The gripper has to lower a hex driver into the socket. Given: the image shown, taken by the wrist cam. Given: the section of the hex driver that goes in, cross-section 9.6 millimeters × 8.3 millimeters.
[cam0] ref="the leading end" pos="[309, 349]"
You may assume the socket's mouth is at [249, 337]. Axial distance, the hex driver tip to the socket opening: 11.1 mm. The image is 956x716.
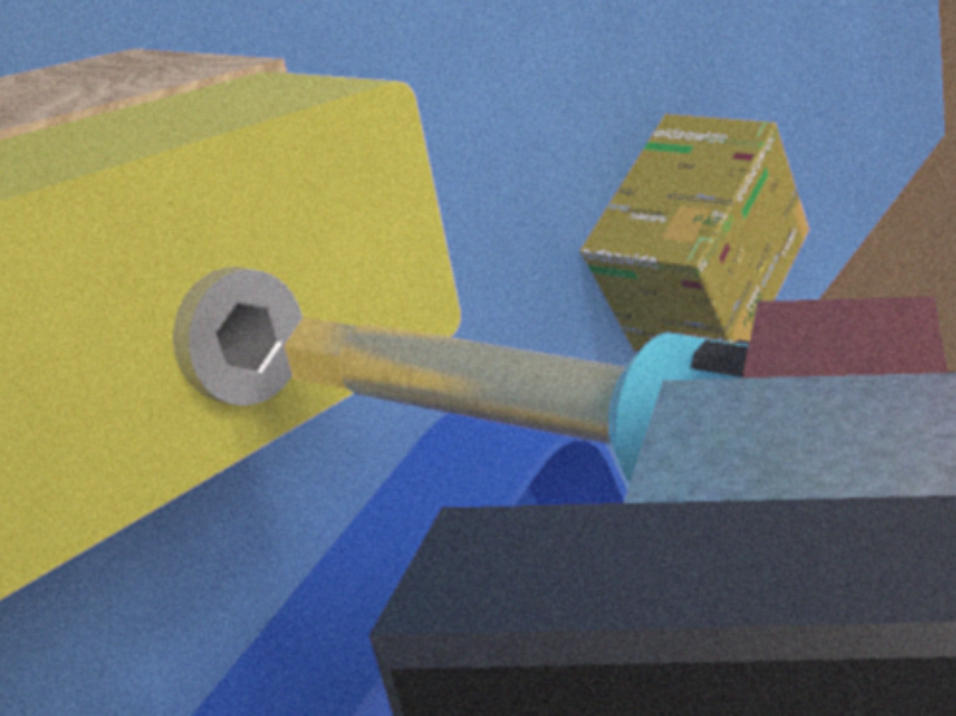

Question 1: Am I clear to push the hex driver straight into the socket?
Yes. It's lined up and straight, so push it straight in.
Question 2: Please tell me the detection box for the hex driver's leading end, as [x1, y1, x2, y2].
[285, 321, 332, 376]
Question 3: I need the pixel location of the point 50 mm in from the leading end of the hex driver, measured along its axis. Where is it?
[627, 407]
